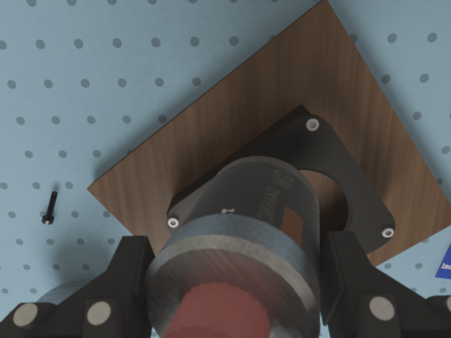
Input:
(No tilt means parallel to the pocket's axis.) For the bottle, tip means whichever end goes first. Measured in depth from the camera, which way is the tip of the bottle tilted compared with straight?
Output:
Away from the camera
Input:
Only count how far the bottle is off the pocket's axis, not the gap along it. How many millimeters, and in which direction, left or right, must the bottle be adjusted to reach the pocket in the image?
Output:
12.9 mm, right
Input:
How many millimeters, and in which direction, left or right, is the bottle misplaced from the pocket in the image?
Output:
12.9 mm, left
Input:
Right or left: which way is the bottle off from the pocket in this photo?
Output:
It's off to the left.
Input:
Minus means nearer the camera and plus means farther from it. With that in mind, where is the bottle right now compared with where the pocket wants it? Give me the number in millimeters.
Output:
-18.3 mm
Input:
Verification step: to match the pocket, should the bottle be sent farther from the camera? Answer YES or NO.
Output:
YES
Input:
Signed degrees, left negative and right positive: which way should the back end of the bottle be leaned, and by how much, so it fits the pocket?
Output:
+12.4°
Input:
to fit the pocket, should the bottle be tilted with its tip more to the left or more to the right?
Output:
left
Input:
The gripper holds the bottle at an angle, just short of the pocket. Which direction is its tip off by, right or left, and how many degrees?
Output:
Right, 12.4 degrees
